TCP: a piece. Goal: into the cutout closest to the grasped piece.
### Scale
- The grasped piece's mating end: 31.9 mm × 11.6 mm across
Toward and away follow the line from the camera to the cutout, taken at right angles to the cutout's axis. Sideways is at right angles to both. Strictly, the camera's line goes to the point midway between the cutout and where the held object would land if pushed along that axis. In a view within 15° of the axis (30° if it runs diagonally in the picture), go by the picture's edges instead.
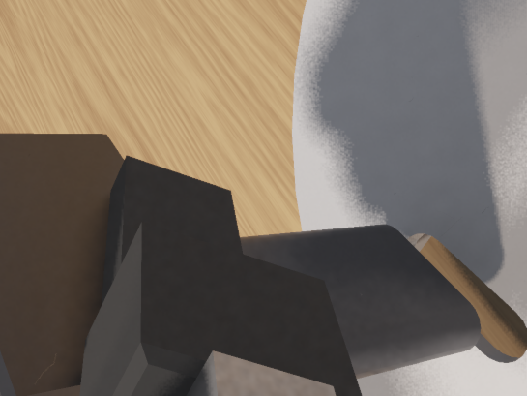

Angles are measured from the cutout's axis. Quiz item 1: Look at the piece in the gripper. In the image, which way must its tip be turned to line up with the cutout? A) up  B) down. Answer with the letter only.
A
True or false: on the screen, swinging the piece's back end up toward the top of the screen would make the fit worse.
True
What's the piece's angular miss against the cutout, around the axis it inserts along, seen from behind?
2 degrees counterclockwise
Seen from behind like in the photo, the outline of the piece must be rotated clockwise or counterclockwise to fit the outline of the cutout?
clockwise
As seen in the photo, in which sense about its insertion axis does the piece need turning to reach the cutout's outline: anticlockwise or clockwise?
clockwise
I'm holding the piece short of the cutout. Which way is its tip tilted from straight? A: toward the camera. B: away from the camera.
A
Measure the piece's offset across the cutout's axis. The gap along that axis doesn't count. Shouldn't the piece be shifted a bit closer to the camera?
Yes
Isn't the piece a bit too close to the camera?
No
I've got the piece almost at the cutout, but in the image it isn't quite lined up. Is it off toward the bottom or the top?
top
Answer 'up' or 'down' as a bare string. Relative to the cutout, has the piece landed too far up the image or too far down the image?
up
